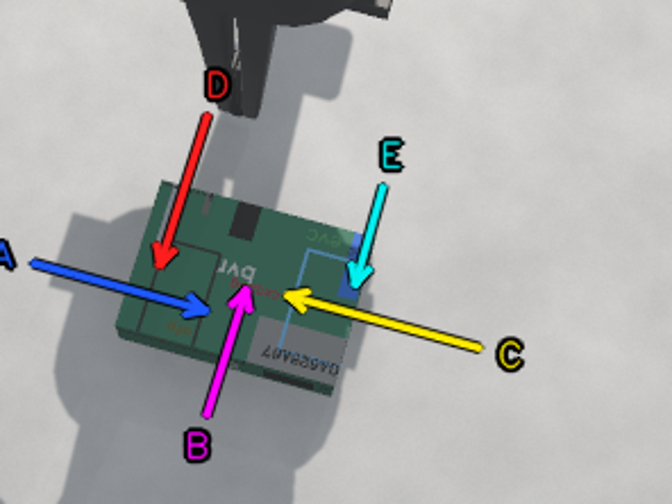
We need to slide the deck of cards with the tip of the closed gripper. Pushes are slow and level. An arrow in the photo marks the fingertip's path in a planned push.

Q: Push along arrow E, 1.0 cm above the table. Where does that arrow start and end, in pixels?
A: From (383, 186) to (355, 284)

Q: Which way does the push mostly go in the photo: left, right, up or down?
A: down

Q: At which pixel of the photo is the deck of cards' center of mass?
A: (246, 288)

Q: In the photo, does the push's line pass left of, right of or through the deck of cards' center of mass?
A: Right of it

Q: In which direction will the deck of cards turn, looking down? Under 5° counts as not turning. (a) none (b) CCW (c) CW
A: c
